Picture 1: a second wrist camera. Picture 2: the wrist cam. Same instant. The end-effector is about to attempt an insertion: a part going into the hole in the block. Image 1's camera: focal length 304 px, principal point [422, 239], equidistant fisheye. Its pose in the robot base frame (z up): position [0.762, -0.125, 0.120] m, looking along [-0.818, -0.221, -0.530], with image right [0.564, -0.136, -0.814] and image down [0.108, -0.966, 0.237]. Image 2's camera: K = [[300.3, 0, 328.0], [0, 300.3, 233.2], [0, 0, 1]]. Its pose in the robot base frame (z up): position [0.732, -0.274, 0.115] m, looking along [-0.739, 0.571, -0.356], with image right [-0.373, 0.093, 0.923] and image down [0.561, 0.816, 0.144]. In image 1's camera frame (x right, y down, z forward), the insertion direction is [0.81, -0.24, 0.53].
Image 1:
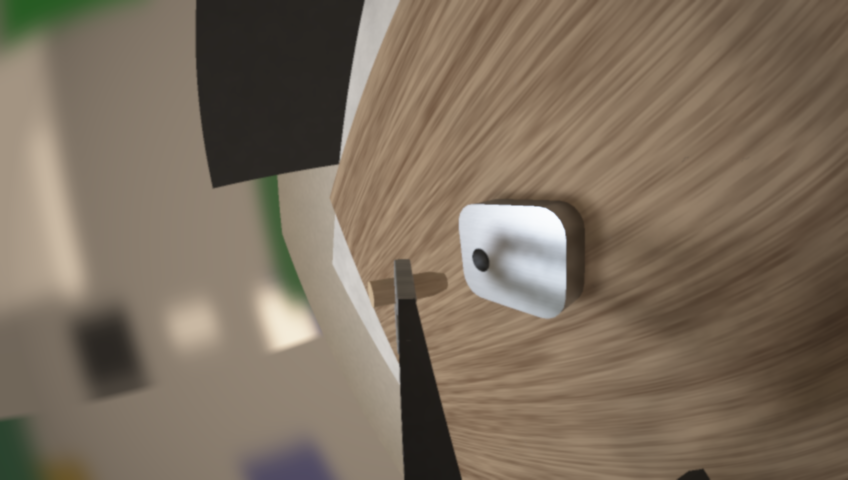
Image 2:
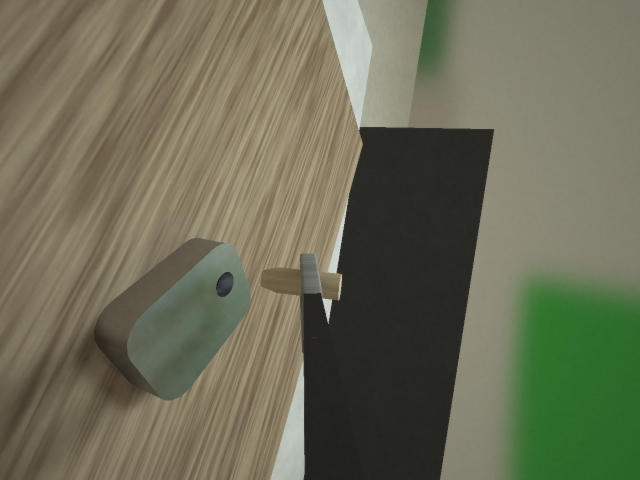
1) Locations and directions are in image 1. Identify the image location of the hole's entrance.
[480, 260]
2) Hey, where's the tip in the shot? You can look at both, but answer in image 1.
[444, 281]
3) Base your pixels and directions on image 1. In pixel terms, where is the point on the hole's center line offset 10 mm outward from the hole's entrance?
[466, 265]
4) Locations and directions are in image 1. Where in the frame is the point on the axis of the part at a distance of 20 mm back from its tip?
[405, 288]
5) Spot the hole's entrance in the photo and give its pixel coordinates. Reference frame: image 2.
[225, 284]
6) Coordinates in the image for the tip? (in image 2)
[263, 278]
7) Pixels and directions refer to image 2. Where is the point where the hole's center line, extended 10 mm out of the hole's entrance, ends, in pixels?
[241, 288]
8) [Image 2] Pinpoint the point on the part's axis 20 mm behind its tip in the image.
[305, 283]
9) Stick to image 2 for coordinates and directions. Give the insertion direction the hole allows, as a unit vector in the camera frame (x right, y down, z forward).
[-0.92, -0.14, 0.36]
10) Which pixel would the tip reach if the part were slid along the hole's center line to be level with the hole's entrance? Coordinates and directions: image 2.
[228, 269]
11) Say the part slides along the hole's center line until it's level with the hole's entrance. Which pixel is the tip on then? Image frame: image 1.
[475, 268]
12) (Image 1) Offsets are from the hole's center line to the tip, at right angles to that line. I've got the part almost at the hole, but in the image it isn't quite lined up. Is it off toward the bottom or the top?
bottom
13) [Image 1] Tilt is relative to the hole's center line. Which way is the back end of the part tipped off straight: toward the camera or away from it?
The back end is tipped away from the camera.
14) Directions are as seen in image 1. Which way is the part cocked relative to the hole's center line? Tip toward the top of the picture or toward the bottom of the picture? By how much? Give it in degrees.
10° down
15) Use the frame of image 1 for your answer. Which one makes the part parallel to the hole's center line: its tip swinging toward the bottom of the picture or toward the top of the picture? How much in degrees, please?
10° up
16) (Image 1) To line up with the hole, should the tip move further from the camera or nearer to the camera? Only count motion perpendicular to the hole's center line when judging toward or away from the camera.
nearer
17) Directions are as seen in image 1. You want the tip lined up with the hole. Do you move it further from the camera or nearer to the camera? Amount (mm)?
6.6 mm nearer
